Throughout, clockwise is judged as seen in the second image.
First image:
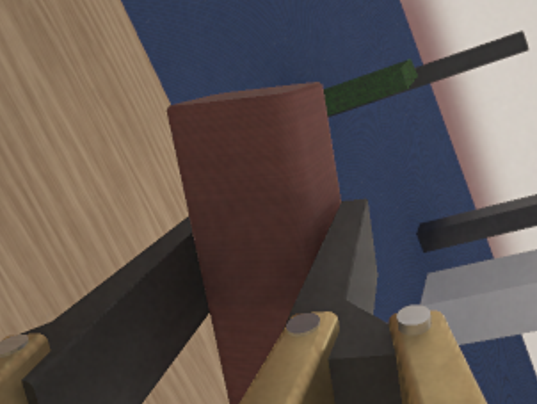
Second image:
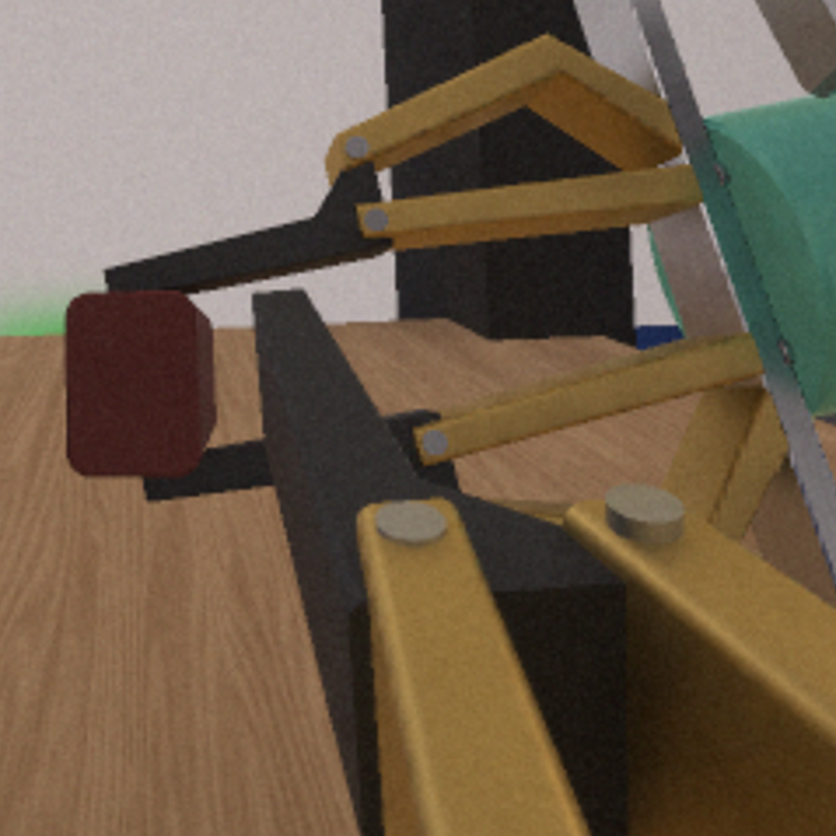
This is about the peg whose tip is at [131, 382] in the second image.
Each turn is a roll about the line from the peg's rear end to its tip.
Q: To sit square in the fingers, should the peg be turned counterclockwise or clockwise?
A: counterclockwise
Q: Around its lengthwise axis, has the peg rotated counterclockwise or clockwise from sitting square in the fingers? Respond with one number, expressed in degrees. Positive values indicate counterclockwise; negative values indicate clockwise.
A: -10
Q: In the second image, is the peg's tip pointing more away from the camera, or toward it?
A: toward
